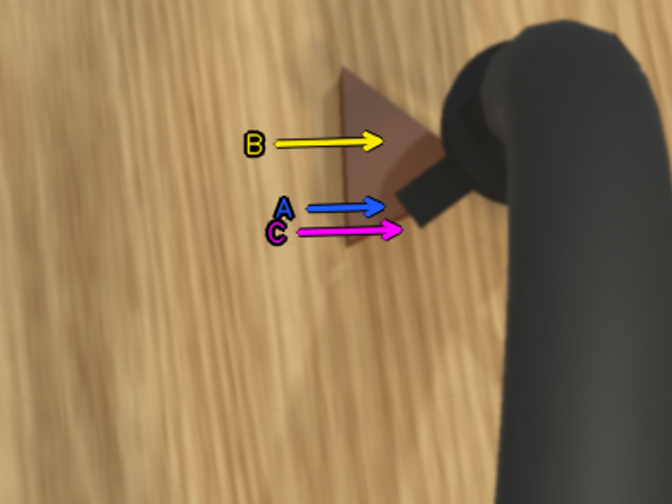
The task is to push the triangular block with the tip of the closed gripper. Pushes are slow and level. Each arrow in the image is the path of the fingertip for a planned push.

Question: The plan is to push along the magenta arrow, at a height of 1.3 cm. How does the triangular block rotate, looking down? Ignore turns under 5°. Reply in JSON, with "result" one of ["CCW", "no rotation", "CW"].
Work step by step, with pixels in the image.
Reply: The push goes from (300, 232) to (398, 229).
In the image, it goes mostly right.
The center of mass is at (389, 164).
The push's line passes below the center of mass.
Pushing right, below the center of mass, turns it counterclockwise.
Answer: {"result": "CCW"}
